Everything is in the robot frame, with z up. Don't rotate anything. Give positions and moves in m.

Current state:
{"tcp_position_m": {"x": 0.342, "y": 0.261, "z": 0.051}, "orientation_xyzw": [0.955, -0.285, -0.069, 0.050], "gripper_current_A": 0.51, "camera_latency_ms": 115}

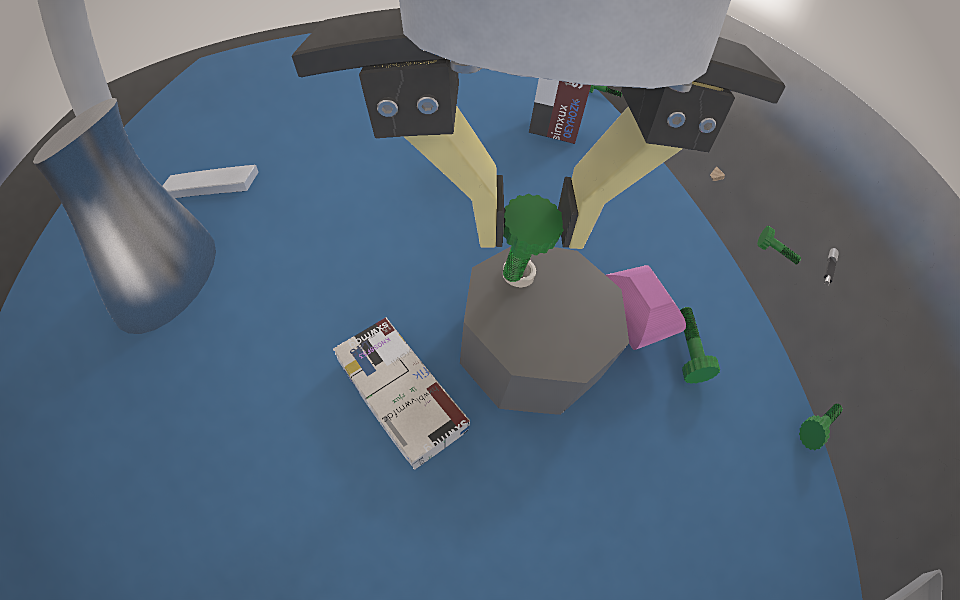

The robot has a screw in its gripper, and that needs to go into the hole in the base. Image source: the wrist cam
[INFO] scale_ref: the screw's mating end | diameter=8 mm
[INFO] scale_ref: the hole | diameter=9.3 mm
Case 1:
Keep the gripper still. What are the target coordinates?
{"x": 0.342, "y": 0.261, "z": 0.051}
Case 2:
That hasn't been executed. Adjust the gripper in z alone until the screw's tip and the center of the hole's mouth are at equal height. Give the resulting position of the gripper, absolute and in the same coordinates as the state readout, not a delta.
{"x": 0.342, "y": 0.261, "z": 0.050}
